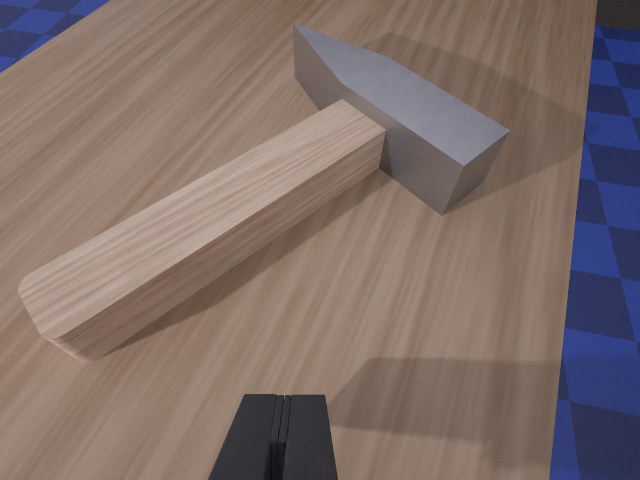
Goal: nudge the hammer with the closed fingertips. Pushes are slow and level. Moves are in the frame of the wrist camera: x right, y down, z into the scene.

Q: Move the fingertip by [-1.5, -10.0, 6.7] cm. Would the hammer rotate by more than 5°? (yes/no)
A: yes
